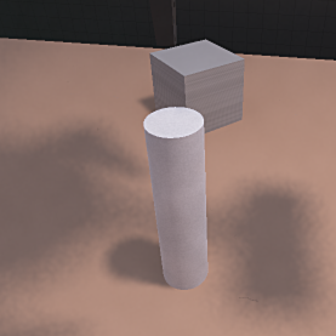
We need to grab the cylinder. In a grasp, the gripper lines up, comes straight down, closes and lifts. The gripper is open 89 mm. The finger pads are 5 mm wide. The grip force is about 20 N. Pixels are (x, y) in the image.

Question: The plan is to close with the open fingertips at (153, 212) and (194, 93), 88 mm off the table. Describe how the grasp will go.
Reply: It's held firmly, and lifts cleanly.
